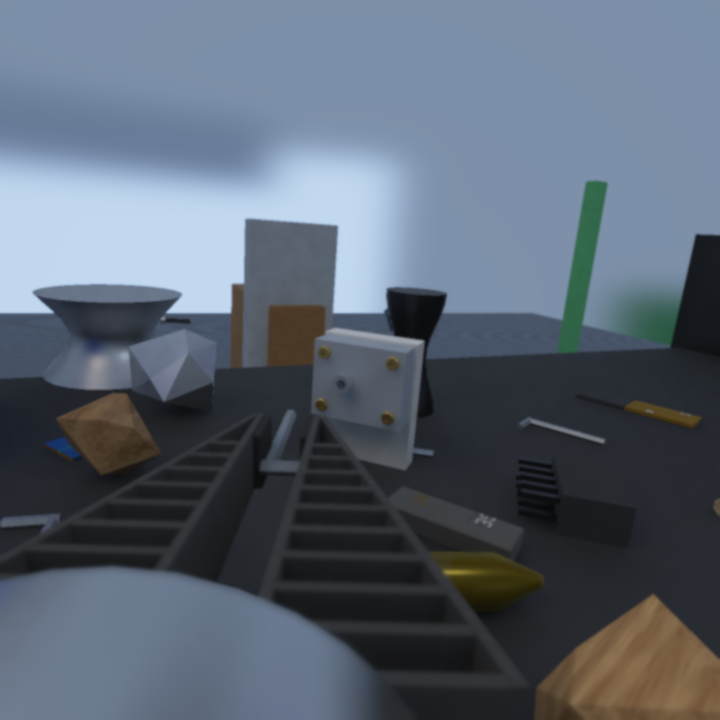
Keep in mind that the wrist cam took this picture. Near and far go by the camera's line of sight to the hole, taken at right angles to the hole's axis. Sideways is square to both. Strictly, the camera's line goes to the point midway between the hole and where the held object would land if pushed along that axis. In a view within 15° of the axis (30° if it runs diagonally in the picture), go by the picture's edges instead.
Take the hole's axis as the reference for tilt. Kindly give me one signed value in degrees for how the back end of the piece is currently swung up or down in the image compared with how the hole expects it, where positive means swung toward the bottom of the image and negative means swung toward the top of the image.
+13°
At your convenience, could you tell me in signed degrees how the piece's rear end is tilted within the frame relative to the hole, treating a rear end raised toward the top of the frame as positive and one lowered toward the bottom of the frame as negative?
-13°
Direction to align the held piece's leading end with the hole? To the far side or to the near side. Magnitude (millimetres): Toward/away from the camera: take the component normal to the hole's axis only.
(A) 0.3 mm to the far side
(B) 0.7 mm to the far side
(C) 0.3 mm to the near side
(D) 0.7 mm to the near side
D
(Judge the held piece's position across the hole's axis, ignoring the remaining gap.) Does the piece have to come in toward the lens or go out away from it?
in
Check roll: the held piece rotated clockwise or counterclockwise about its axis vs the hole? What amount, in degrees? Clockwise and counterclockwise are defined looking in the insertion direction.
Can't tell exactly from this view: probably between 18° clockwise and 10° counterclockwise. A closer look or another angle would help.
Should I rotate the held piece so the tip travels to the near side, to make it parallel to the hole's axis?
yes
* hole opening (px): (341, 384)
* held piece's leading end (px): (290, 414)
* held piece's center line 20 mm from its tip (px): (282, 435)
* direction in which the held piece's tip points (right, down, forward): [0.01, -0.23, 0.97]
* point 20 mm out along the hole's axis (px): (321, 396)
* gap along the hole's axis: 43.8 mm
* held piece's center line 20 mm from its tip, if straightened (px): (261, 432)
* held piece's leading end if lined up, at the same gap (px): (292, 414)
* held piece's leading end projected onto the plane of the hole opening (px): (339, 385)
